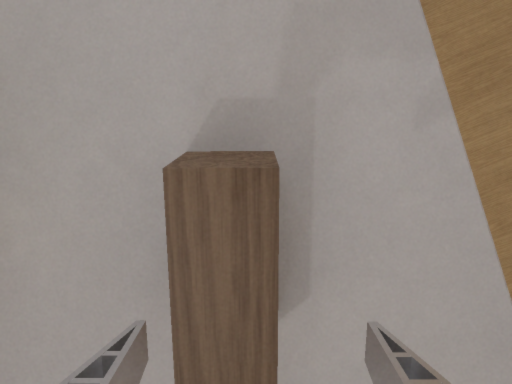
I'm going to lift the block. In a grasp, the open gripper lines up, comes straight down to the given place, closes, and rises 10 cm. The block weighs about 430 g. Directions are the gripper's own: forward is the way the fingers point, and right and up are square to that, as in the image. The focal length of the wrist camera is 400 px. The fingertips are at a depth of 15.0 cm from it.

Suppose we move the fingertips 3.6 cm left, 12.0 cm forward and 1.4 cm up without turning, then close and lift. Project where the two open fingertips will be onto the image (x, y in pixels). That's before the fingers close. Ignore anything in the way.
[139, 215] and [263, 215]

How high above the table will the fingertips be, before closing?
4.1 cm

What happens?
A finger hits the block on the way in.
